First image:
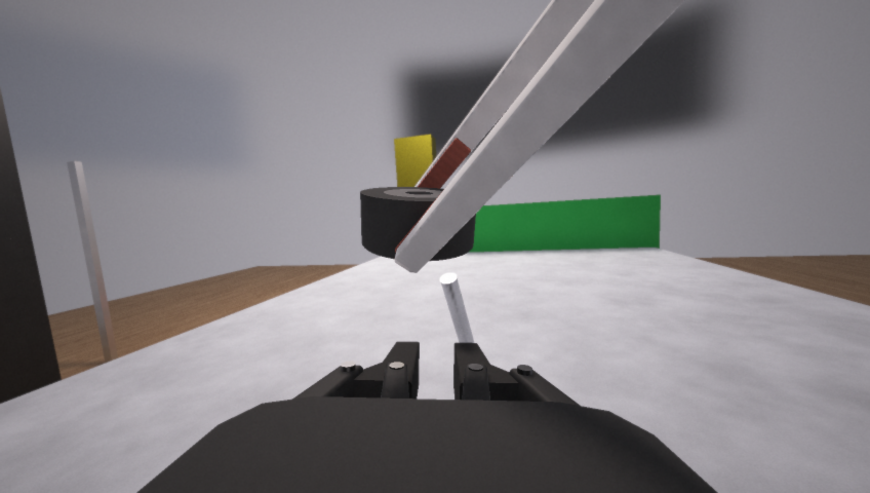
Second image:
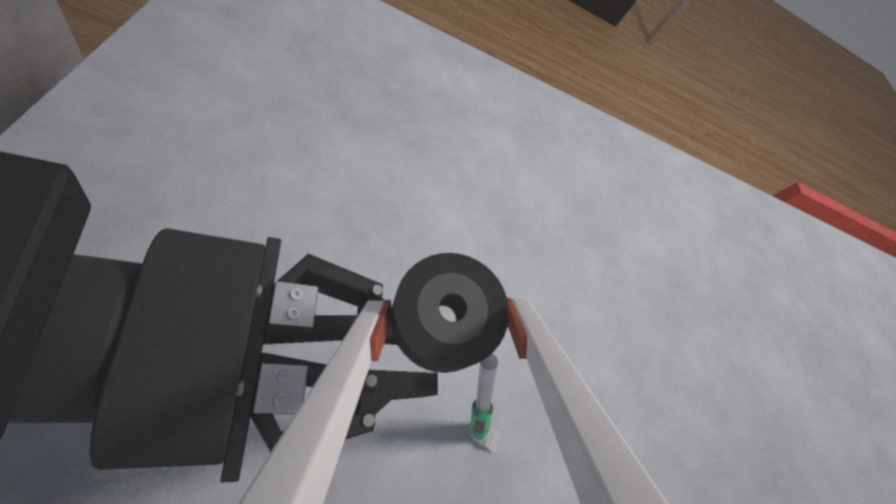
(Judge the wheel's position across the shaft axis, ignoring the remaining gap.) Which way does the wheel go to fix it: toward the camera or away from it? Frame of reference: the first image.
Away from the camera, 17.4 mm.
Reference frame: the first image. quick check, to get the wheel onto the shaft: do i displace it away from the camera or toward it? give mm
away from the camera, 17.4 mm
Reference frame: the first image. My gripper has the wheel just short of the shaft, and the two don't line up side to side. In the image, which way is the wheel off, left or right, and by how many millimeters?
Left, 7.5 mm
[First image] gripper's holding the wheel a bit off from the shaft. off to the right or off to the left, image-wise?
to the left
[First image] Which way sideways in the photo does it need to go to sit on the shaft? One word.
right
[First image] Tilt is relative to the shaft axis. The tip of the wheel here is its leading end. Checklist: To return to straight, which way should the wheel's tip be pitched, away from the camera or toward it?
The tip should be pitched 10.5° away from the camera.
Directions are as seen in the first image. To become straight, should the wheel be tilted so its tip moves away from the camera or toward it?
It should be tilted so its tip moves away from the camera.
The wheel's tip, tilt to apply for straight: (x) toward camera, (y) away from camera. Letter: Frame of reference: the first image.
y
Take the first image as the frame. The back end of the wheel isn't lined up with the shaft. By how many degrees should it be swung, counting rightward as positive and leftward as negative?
-18.2°
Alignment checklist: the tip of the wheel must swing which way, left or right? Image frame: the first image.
right
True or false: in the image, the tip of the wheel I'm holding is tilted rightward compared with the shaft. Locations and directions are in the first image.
False
